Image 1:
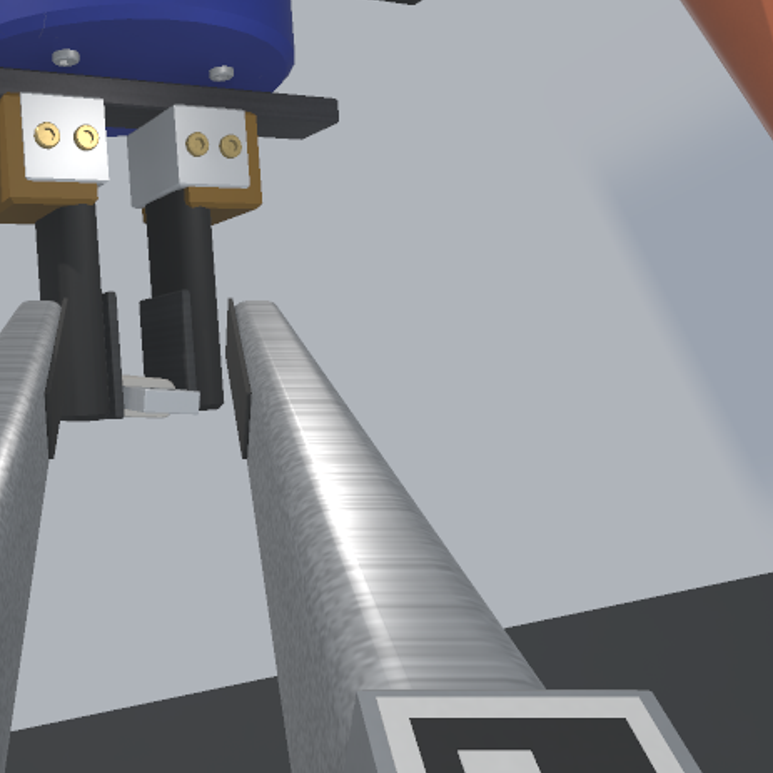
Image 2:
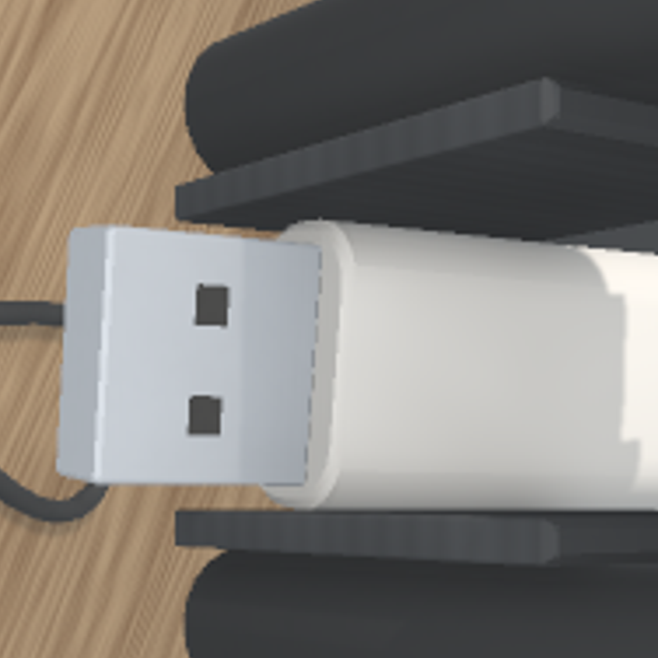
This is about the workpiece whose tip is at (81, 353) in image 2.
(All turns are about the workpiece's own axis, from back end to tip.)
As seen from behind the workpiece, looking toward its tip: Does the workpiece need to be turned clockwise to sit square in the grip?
yes
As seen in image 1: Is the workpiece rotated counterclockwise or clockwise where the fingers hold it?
clockwise
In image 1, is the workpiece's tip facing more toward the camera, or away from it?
toward
